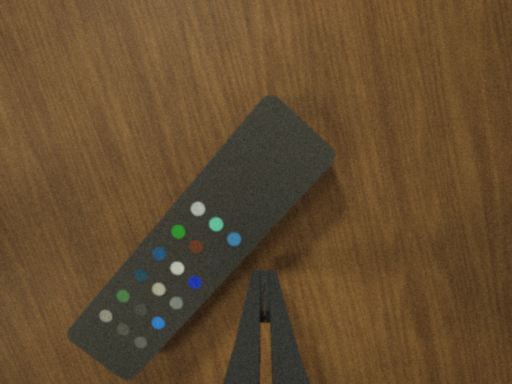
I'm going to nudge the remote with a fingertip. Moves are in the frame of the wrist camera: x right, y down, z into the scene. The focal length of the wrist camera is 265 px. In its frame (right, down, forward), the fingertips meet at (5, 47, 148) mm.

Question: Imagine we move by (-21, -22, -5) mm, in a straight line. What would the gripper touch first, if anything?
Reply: The remote

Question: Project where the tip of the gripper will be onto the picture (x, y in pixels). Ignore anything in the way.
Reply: (226, 237)
